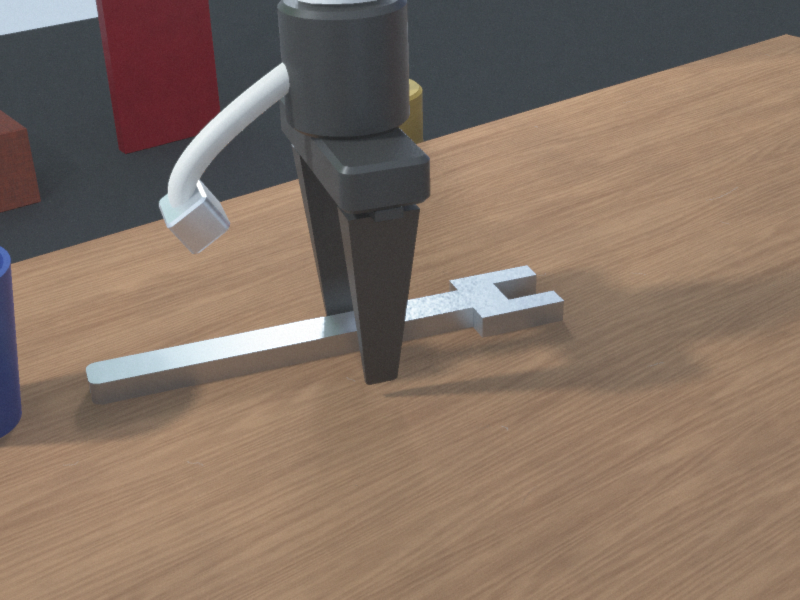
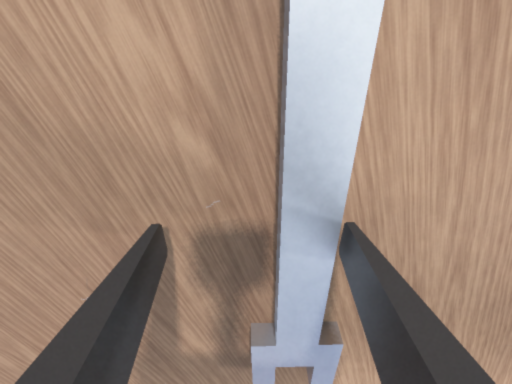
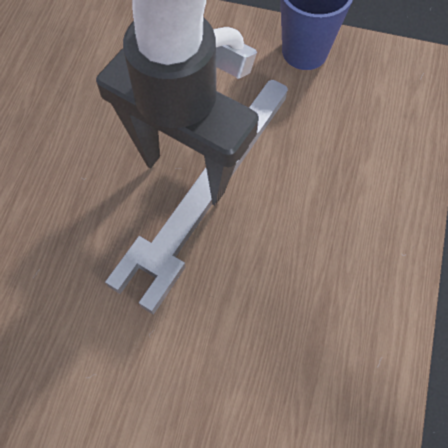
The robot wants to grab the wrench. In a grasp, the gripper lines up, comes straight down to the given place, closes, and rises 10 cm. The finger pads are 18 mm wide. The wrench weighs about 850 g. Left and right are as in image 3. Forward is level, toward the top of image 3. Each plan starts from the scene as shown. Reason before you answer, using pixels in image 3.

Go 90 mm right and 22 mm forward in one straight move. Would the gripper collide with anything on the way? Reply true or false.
Path of the gripper's tip: (185, 180) to (273, 162)
Height above the table: 9 mm to 9 mm
After 70 mm, a finger hits the wrench at (226, 140).
Answer: true

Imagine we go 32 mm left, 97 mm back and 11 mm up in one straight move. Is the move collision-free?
Path of the gripper's tip: (185, 180) to (148, 266)
Height above the table: 9 mm to 20 mm
Nothing is in the way.
Answer: Yes.

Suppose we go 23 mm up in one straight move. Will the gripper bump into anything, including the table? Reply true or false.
Path of the gripper's tip: (185, 180) to (184, 169)
Height above the table: 9 mm to 31 mm
Nothing is in the way.
Answer: false

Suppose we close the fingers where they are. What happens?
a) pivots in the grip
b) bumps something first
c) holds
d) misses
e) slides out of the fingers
Open fingertips: (155, 163) and (217, 198)
Their height above the table: 9 mm
Way in: clear.
The fingers overlap it by 5 mm from their tips.
Width at the pads: 23 mm
Once gripped, the pads press on it head-on.
Weight: about 850 g
Center of mass: (203, 193), 2 mm horizontally from the middle of where it's gripped
The pads can hold that.
Answer: c

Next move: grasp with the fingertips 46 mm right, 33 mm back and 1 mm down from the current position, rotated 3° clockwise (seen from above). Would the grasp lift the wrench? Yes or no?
Open fingertips: (200, 190) and (263, 230)
Their height above the table: 8 mm
Way in: a finger hits the wrench at (196, 192).
Answer: No
